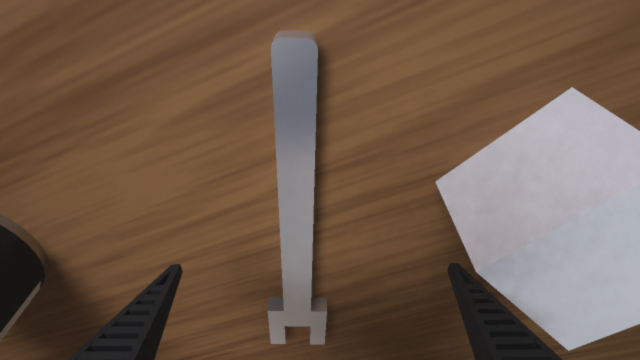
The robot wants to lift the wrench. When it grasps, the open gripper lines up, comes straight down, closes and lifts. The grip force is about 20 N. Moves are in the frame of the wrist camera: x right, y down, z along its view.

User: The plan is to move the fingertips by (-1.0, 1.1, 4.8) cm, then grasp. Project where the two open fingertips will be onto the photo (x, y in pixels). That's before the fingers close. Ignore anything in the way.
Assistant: (199, 266) and (393, 265)

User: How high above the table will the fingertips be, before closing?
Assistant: 1.3 cm

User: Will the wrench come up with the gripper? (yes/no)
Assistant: no
